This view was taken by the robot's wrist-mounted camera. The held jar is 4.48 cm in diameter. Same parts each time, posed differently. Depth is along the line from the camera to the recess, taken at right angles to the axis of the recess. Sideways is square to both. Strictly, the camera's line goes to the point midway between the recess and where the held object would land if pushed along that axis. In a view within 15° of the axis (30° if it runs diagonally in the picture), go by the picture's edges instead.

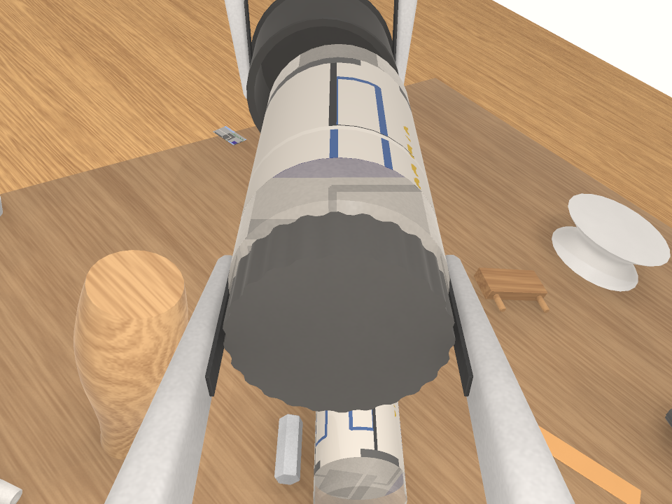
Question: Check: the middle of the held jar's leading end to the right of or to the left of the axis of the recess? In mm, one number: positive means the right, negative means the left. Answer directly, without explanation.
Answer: 4.4

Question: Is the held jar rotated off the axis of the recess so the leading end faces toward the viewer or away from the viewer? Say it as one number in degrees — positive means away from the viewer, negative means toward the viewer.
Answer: 0
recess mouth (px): [323, 97]
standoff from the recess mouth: 10.9 mm

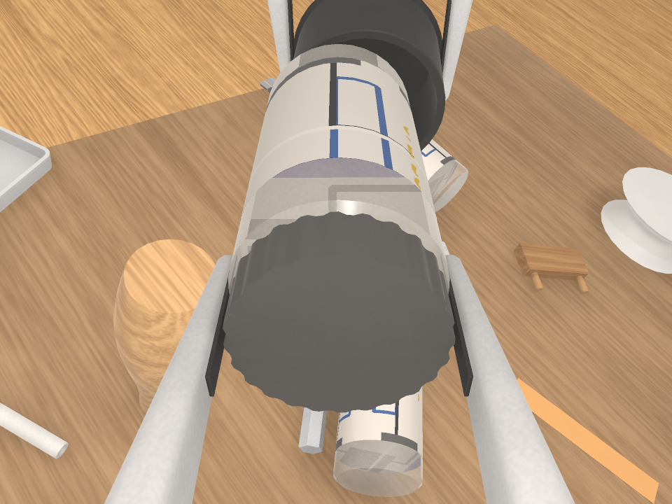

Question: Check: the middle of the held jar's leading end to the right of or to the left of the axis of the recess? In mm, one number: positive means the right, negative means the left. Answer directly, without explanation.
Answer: -8.2

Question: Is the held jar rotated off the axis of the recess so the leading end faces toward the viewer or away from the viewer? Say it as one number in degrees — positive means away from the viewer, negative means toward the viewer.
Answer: 7
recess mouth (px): [364, 108]
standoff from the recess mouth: 3.0 mm

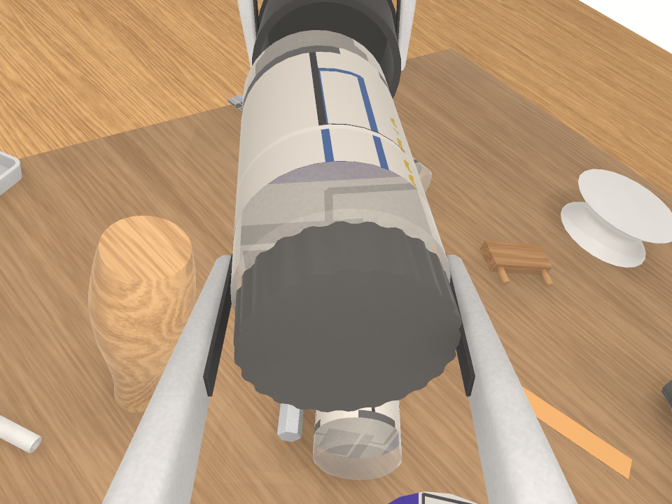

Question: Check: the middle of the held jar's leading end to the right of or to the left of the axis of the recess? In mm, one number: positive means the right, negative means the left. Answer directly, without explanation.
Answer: -3.2

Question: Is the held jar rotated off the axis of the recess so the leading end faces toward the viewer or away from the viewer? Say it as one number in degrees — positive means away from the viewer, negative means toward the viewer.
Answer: -1
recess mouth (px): [326, 71]
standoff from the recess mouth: 22.7 mm

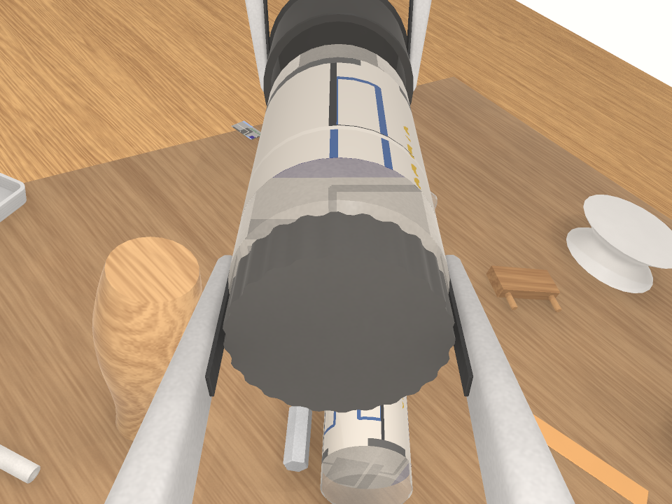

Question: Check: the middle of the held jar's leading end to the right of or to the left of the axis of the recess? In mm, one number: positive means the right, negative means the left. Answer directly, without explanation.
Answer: 0.0

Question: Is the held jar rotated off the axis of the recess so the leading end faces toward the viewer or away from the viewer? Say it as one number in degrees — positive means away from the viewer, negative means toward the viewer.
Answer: 0
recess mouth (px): [338, 91]
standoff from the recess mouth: 16.8 mm

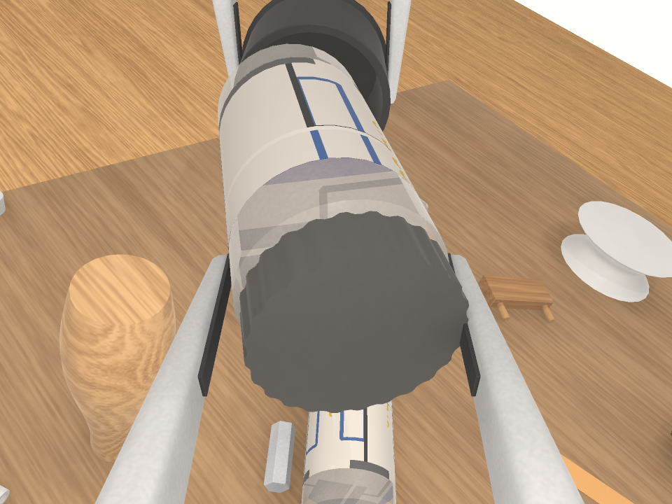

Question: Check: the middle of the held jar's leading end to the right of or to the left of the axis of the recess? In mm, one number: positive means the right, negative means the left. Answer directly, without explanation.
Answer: -6.8
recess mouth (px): [311, 104]
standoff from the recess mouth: 6.7 mm

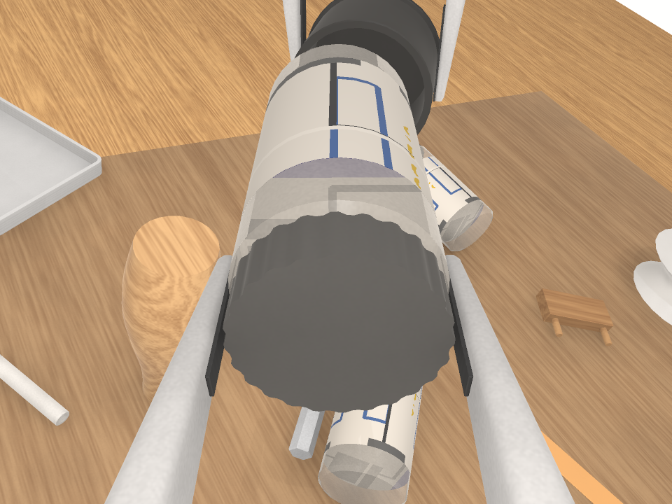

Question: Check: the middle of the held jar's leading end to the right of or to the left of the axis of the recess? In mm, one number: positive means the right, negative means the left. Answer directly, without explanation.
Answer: -4.0
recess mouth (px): [358, 95]
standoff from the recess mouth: 22.6 mm

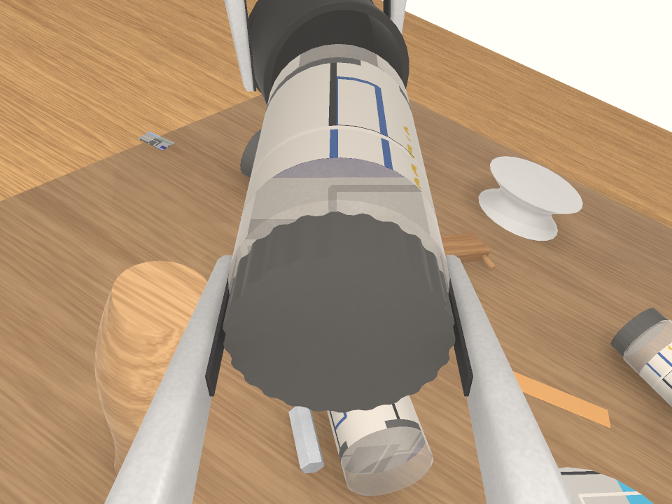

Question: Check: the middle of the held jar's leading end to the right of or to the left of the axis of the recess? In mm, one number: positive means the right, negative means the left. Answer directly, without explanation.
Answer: -4.9
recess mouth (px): [338, 81]
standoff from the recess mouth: 16.7 mm

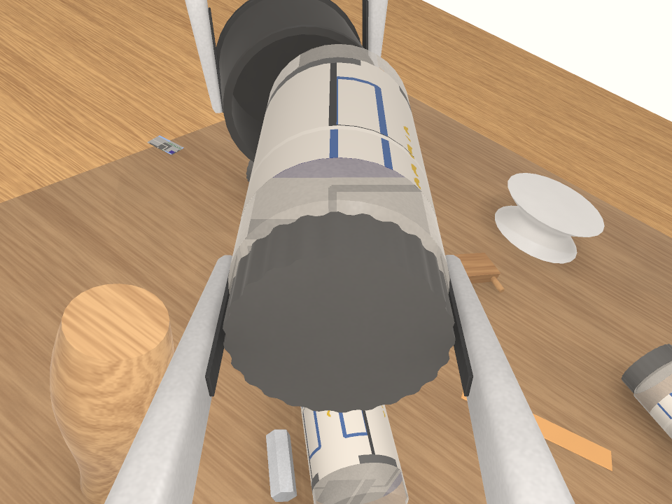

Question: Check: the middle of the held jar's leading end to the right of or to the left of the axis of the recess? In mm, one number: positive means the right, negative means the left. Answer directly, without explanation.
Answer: 9.4

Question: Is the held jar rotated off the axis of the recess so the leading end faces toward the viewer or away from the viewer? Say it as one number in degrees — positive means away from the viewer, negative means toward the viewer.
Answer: 5
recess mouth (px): [304, 107]
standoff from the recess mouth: 4.2 mm
